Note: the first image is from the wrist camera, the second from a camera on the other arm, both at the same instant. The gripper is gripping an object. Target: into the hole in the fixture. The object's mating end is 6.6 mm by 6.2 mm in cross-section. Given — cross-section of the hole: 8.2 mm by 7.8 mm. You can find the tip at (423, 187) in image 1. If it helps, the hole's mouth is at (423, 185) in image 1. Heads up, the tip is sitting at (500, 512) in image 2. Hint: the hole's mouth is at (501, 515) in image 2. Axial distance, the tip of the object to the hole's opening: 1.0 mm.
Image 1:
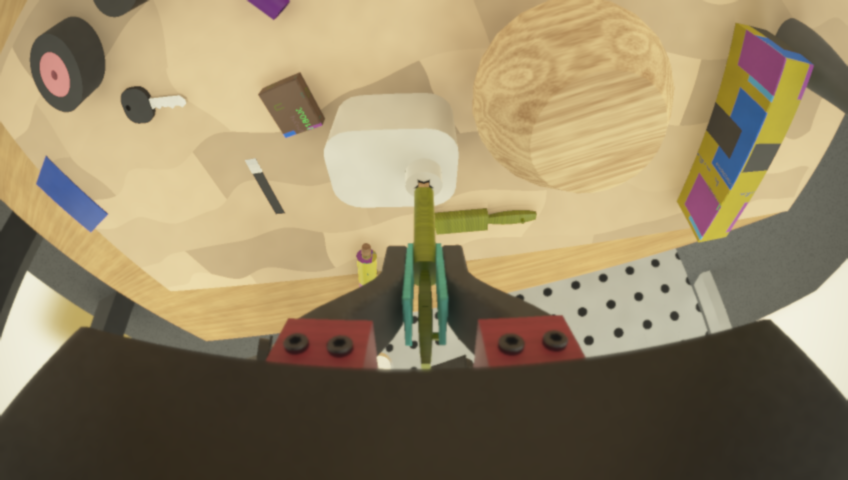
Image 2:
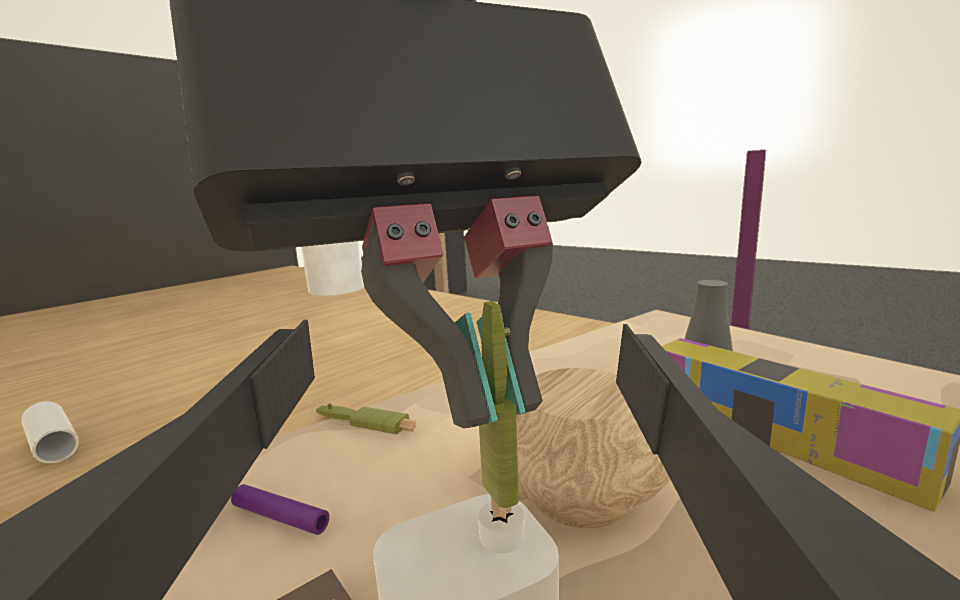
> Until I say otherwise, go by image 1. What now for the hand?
It's lined up and straight, so guide it straight in.
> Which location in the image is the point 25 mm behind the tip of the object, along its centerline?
(424, 238)
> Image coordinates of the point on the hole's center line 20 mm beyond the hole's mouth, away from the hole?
(424, 225)
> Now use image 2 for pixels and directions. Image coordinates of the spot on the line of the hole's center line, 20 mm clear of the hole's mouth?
(498, 460)
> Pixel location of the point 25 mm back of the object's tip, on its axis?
(497, 442)
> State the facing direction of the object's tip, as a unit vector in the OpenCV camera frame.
[0.05, 0.97, 0.25]
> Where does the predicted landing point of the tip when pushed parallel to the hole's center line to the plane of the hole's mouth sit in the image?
(501, 515)
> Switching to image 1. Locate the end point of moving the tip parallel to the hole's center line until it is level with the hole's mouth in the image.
(423, 185)
